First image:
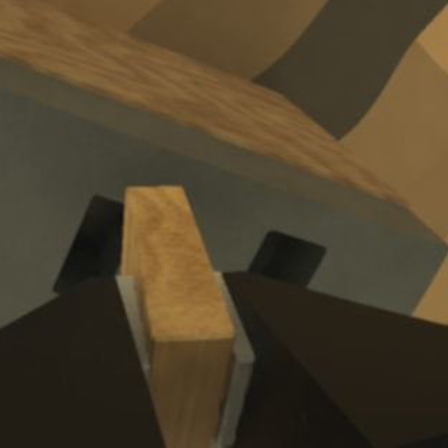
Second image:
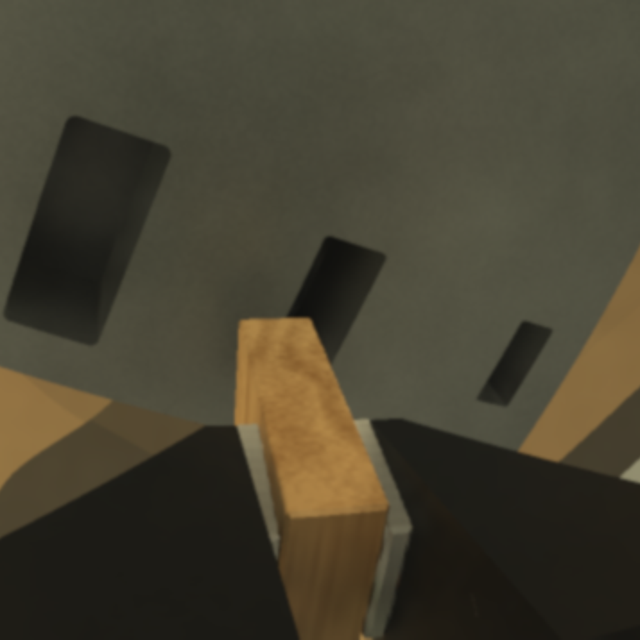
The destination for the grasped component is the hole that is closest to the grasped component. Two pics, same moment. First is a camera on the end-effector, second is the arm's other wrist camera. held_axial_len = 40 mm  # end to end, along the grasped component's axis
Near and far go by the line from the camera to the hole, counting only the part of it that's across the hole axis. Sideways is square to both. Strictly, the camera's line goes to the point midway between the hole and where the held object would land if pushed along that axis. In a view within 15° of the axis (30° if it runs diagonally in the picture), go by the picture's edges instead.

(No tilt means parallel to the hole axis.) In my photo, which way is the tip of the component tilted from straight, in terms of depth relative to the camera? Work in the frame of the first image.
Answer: Toward the camera
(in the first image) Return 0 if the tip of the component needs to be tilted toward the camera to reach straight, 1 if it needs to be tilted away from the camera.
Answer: 1
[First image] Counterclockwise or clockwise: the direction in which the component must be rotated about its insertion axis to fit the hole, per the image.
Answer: clockwise
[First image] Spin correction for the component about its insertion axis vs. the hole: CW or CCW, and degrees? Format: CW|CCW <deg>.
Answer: CW 20
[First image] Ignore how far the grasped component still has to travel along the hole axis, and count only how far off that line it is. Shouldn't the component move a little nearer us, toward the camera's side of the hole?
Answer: No
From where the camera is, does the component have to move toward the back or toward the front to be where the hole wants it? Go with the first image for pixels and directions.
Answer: back
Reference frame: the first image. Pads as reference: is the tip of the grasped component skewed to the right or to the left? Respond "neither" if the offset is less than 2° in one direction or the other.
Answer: neither
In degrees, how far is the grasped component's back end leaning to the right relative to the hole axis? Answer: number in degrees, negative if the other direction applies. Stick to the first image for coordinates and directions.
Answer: 1
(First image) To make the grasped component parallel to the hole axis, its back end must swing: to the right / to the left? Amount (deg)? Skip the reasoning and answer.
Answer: left, 1°
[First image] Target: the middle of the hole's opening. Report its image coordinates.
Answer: (96, 253)
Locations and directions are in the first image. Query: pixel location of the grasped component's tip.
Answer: (150, 242)
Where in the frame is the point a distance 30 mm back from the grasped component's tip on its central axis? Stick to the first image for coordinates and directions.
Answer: (173, 354)
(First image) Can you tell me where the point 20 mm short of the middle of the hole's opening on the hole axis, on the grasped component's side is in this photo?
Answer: (97, 310)
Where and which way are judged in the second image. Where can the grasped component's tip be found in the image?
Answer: (270, 388)
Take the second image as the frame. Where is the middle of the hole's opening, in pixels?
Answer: (324, 312)
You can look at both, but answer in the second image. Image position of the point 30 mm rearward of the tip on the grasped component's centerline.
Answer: (308, 530)
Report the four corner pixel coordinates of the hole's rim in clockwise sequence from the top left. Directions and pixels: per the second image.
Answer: (326, 234), (388, 254), (321, 382), (261, 366)
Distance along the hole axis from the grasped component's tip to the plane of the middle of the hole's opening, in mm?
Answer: 9 mm
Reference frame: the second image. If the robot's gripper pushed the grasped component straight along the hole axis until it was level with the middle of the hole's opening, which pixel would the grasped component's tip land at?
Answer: (260, 355)
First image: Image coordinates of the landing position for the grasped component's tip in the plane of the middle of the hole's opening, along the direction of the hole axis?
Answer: (146, 221)
